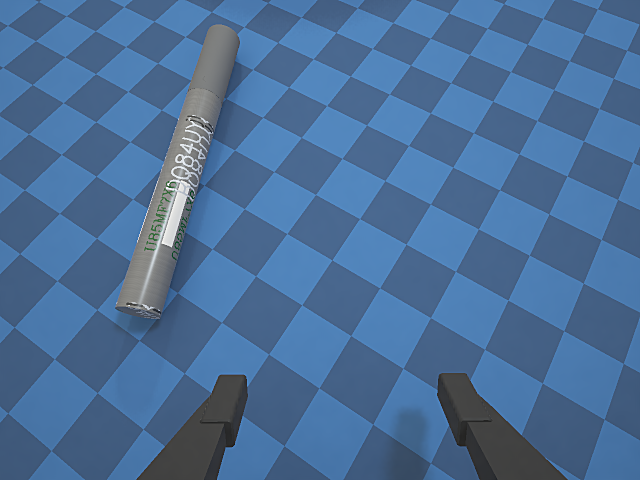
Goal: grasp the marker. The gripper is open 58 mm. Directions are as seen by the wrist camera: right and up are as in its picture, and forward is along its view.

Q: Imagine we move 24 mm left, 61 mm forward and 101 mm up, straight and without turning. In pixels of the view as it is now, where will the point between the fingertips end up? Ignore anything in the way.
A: [280, 113]

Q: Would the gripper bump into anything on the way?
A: Yes.
